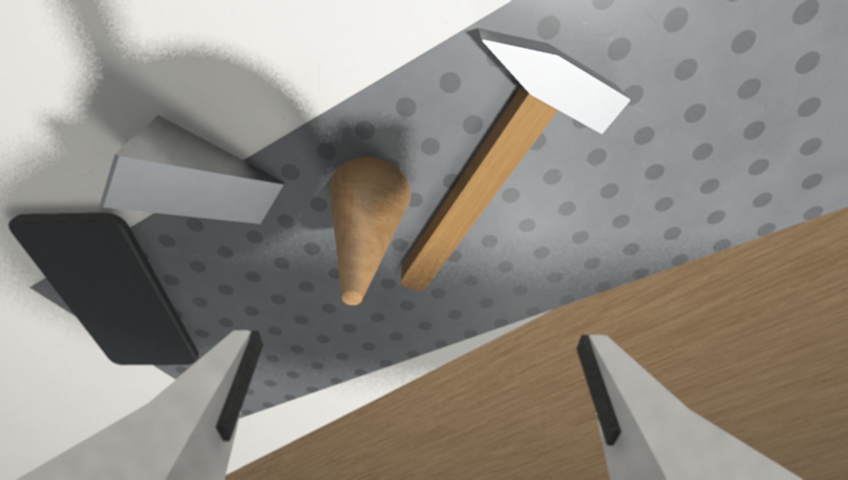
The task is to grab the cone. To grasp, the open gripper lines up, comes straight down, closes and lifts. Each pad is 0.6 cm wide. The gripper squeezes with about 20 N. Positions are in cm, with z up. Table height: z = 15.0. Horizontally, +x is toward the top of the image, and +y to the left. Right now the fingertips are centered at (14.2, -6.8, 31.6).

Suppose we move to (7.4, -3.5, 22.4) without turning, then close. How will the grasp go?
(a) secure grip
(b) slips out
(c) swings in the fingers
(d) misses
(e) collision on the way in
a

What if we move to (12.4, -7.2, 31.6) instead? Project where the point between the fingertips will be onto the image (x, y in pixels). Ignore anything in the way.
(435, 379)

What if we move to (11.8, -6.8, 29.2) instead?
(421, 324)

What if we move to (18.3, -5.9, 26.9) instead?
(387, 98)

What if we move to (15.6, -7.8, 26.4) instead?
(455, 175)

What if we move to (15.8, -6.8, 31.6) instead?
(419, 291)

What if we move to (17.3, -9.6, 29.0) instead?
(536, 172)
